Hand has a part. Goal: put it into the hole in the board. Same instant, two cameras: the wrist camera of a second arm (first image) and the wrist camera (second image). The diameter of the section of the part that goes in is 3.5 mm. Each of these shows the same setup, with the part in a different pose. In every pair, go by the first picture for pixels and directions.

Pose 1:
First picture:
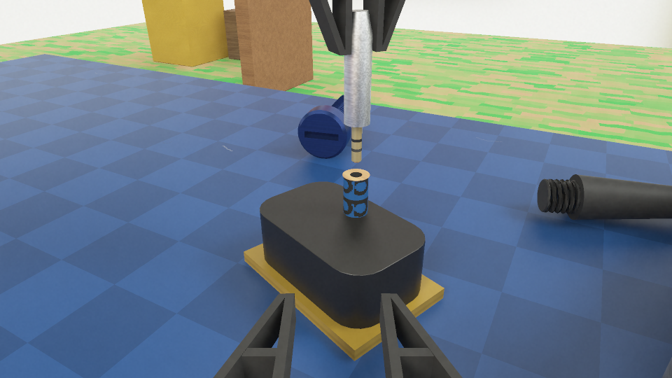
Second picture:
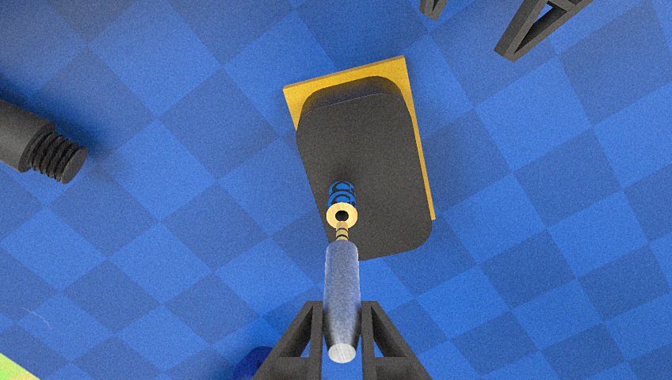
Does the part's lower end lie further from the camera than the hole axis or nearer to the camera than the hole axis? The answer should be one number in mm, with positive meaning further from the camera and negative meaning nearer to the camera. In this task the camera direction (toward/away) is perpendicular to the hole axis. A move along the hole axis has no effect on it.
0
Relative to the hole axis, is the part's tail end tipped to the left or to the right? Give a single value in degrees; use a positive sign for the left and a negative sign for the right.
0
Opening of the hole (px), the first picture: x=356, y=174
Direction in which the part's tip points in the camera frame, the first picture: [0.00, 0.89, 0.46]

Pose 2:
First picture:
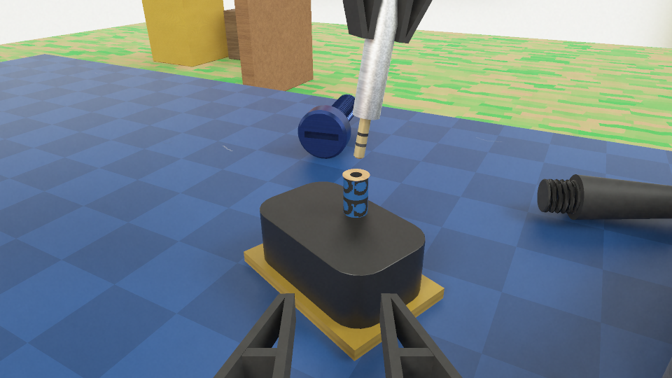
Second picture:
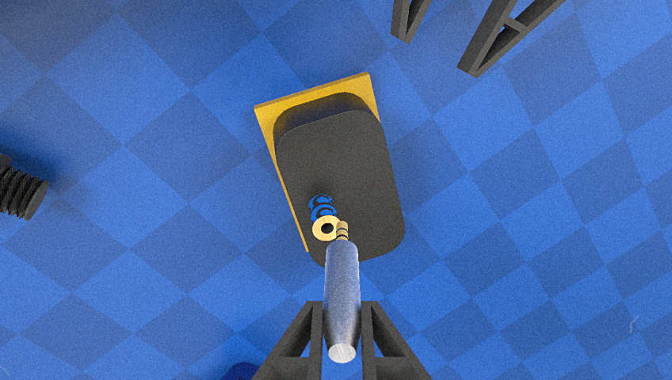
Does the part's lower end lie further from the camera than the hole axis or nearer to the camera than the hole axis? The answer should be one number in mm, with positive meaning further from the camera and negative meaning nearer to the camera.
-8
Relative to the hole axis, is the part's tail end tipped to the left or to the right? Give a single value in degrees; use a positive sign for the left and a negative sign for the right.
-9
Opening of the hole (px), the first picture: x=356, y=174
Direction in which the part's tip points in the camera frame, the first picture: [-0.15, 0.91, 0.39]

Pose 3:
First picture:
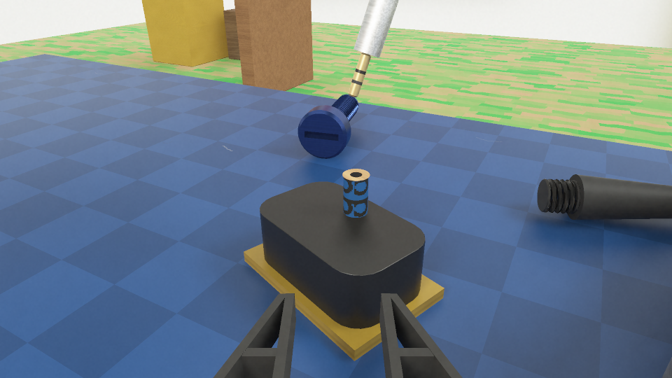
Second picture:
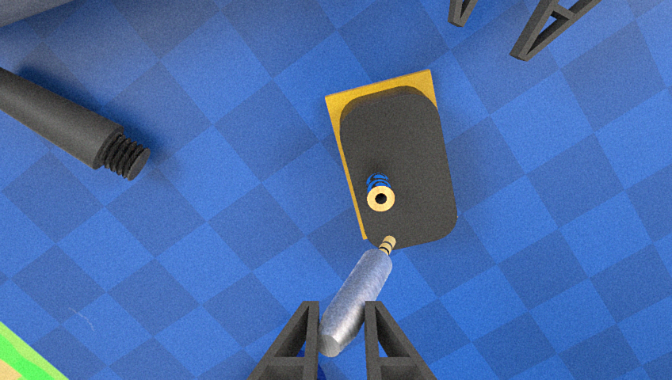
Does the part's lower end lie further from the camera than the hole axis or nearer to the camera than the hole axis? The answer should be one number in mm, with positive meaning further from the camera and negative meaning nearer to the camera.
2
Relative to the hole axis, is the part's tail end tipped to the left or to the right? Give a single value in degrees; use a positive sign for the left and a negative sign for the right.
-18
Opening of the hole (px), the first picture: x=356, y=174
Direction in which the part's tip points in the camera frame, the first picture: [-0.31, 0.91, 0.28]

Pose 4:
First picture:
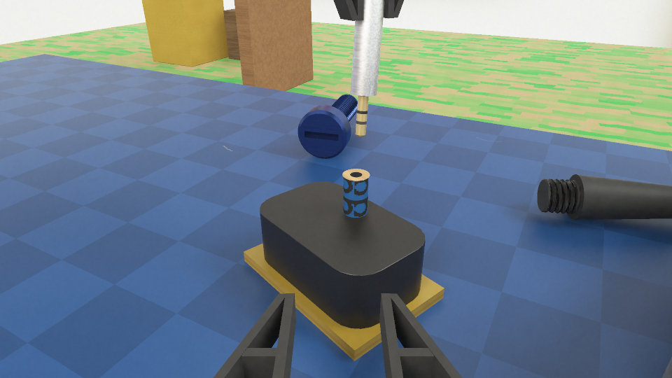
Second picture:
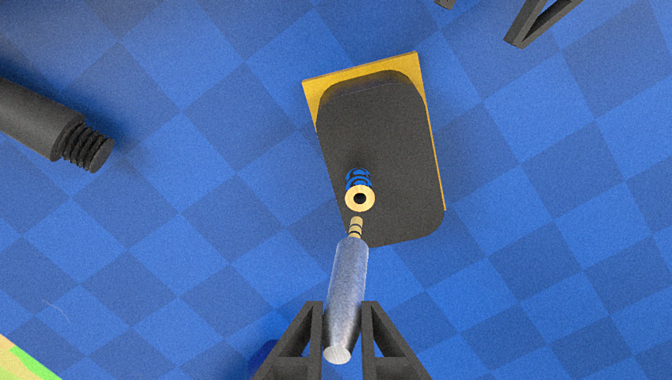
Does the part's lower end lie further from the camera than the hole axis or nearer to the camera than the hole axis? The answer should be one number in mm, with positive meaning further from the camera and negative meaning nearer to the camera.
1
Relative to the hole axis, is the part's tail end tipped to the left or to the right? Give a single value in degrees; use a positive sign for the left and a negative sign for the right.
-3
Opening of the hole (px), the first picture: x=356, y=174
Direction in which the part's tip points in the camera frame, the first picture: [-0.06, 0.94, 0.34]
